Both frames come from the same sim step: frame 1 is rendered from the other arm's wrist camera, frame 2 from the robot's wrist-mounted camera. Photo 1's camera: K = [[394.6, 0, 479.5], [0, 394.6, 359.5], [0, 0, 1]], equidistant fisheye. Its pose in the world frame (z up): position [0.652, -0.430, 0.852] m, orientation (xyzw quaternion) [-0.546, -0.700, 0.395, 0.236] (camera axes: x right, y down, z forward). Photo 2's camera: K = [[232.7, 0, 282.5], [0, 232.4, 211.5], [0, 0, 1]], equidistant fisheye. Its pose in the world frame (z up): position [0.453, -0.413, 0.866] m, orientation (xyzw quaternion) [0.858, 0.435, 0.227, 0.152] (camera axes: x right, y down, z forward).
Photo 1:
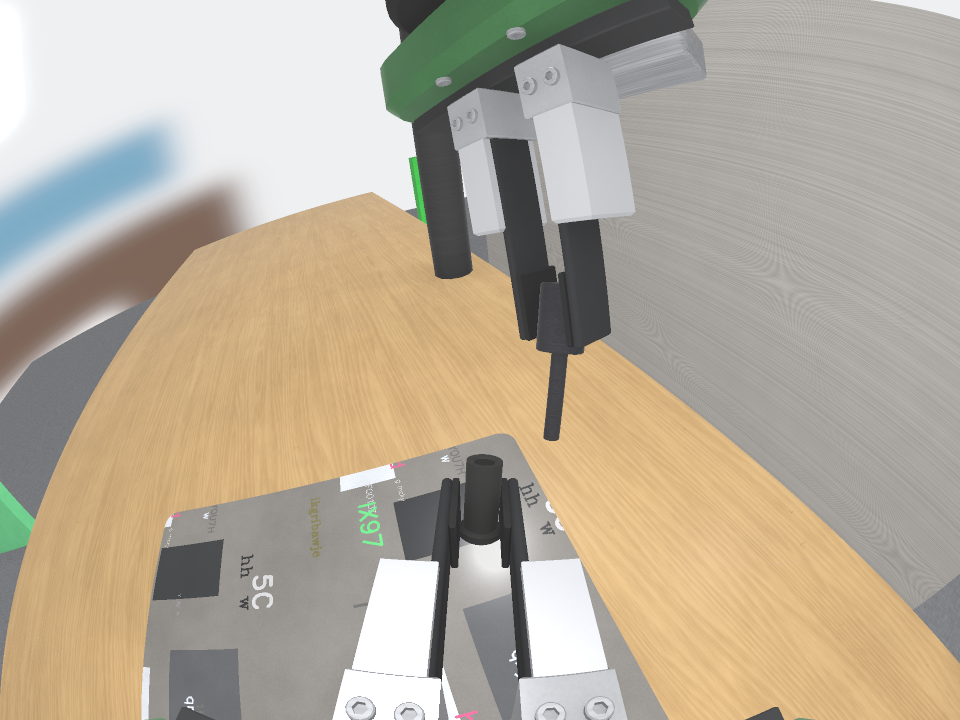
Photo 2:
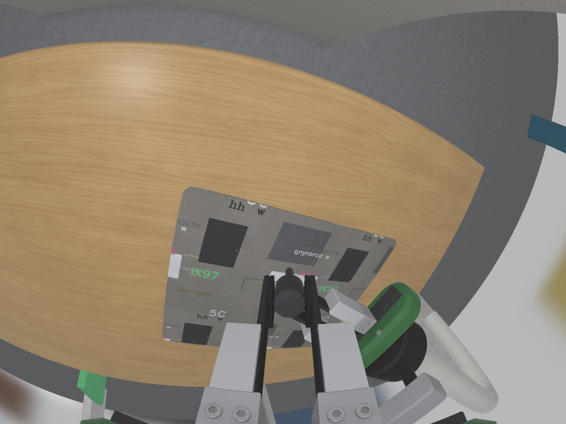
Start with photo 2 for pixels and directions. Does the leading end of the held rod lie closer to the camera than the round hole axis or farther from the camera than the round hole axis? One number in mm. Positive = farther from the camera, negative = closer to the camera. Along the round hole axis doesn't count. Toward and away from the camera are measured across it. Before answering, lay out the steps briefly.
Photo 2: tip at (289, 271), round hole at (292, 309)
Photo 1: tip at (551, 438), round hole at (484, 460)
Let g be the gap along the axis, d the offset away from photo 2's camera, and s the offset to the right in photo 2
s ≈ -2.2 mm
In photo 2 it looks -26.1 mm out along the axis: 0.47 g + 0.88 d + 0.01 s = -26.1
In photo 1 it looks 8.4 mm out along the axis: 0.93 g - 0.24 d - 0.29 s = 8.4
Solving: g = 0.6 mm, d = -30.0 mm
=> -30.0
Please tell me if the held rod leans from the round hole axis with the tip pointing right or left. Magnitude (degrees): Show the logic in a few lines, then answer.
Tip at (289, 271)
50 mm back along its center line: (289, 303)
If it were straight, that would be at (288, 303)
The difference has a component of 0.6 px right
At about 2.13 px/mm, that's 0.6 / 2.13 = 0.3 mm
Its rear end leans asin(0.3 / 50) = 0° that way
=> 0°
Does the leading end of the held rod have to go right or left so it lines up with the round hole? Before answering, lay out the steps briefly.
Tip at (289, 271), round hole at (292, 309)
Gap along the axis ≈ 0.8 mm
Pushed straight in, it lands at (289, 270)
Its miss has a component of 3.1 px left
Scale that way ≈ 1.44 px/mm
Offset = 3.1 / 1.44 = 2.2 mm
=> right
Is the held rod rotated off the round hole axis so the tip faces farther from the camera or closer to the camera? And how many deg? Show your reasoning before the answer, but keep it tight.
Tip at (289, 271)
50 mm back along its center line: (289, 303)
If it were straight, that would be at (288, 303)
The difference has a component of 0.5 px closer to the camera
At about 1.86 px/mm, that's 0.5 / 1.86 = 0.3 mm
Its rear end leans asin(0.3 / 50) = 0° that way
=> 0°
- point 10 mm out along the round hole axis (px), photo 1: (486, 427)
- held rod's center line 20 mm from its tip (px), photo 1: (557, 379)
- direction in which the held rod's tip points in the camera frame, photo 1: [-0.06, 0.99, 0.13]
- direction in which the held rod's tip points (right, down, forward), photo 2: [0.03, -0.06, 1.00]
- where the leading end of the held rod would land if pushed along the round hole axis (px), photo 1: (550, 440)
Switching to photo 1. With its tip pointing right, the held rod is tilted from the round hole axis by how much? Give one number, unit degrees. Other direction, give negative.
0
